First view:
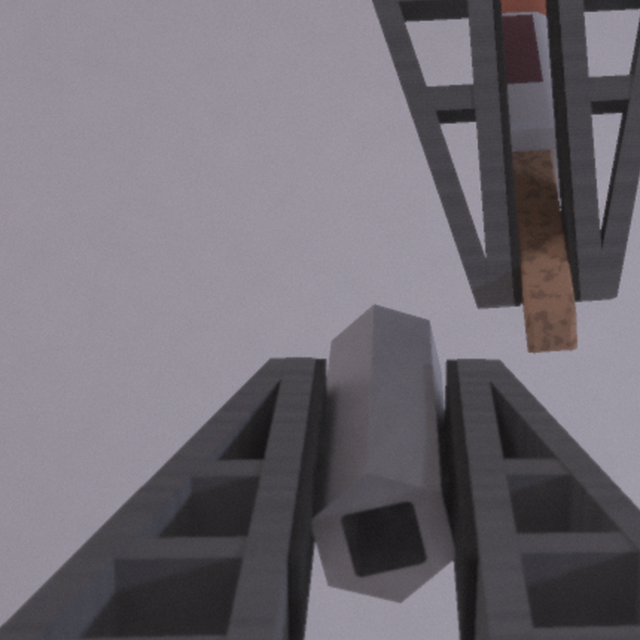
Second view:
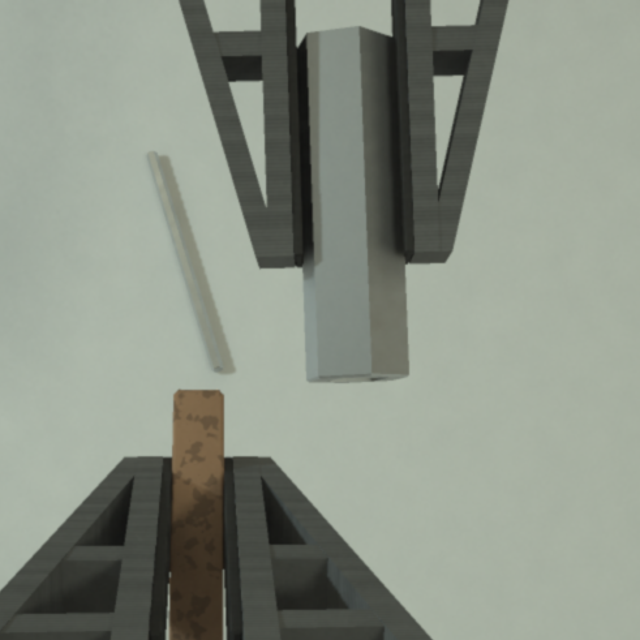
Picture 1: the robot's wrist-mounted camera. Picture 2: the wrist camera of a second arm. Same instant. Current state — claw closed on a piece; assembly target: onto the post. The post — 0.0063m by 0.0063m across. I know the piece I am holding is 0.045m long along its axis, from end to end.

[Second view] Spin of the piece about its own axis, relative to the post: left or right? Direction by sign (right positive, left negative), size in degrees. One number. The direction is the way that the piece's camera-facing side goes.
7
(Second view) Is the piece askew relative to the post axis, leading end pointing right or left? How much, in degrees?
1° right
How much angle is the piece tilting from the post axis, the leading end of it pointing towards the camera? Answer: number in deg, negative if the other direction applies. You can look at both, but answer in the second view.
-18
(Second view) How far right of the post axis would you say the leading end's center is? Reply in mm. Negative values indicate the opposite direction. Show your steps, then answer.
Leading end at (357, 379), post at (198, 396)
Gap along the axis ≈ 2.2 mm
Pushed straight on, it lands at (358, 395)
Its miss has a component of 159.2 px right
Scale that way ≈ 7.76 px/mm
Offset = 159.2 / 7.76 = 20.5 mm
Final answer: 20.5
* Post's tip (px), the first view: (552, 336)
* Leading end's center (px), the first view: (387, 355)
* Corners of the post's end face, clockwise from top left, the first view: (530, 322), (573, 319), (573, 351), (532, 354)
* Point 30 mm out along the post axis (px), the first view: (575, 514)
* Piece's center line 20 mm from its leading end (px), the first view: (385, 424)
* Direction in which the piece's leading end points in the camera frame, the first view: [-0.14, -0.34, 0.93]
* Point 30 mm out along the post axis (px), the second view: (201, 193)
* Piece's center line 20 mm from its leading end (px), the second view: (351, 228)
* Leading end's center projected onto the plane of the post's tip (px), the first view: (387, 344)
